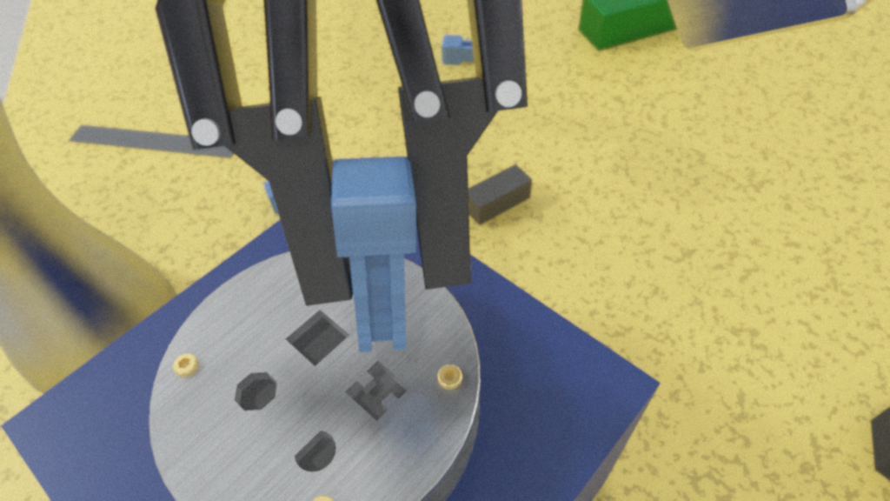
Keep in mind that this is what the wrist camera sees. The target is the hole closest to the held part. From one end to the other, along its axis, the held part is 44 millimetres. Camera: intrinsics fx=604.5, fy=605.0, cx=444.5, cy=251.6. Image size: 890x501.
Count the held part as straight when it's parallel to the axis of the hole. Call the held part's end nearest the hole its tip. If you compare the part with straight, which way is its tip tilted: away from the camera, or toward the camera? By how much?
Toward the camera, 9 degrees
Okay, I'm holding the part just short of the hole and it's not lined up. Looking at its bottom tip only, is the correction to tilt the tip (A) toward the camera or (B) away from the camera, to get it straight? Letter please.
B
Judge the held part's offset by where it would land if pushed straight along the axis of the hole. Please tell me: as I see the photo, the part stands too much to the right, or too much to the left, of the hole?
Too much to the right
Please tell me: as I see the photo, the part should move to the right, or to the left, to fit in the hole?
To the left
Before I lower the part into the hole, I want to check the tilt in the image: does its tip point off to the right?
No
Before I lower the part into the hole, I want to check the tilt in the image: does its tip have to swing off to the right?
Yes
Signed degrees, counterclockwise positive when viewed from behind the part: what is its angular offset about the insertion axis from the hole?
-41
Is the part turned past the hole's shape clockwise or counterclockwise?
clockwise
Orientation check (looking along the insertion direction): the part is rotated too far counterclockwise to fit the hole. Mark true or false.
False
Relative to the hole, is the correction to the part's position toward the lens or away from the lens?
Toward the lens
